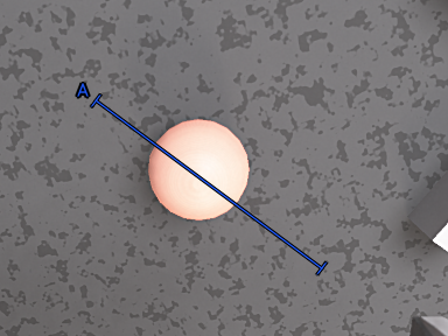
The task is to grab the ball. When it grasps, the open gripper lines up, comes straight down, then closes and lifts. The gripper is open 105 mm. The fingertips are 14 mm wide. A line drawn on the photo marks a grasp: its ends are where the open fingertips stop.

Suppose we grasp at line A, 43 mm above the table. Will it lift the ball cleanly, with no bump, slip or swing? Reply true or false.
false
